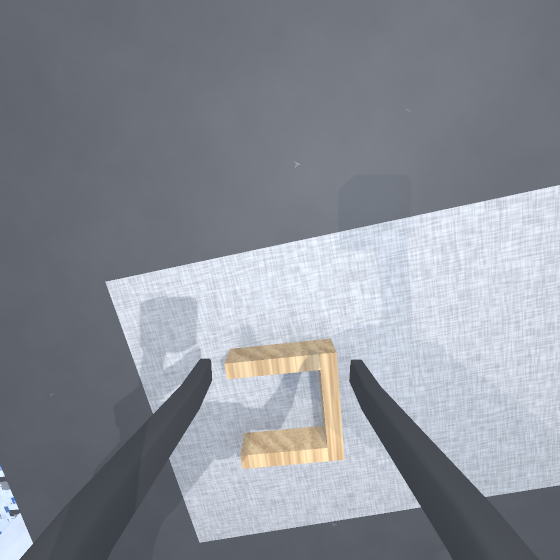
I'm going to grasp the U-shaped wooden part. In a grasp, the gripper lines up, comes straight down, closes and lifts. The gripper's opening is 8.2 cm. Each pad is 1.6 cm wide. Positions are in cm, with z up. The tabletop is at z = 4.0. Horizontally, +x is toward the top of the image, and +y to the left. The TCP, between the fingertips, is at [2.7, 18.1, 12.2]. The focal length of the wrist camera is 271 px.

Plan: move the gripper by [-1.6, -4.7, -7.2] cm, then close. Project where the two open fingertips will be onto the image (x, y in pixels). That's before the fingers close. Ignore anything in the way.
[287, 341] and [382, 342]

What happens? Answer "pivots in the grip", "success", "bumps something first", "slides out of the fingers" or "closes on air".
bumps something first

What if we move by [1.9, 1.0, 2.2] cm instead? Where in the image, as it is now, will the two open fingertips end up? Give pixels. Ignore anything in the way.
[179, 360] and [342, 360]

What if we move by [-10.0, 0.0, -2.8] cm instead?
[228, 466] and [334, 467]
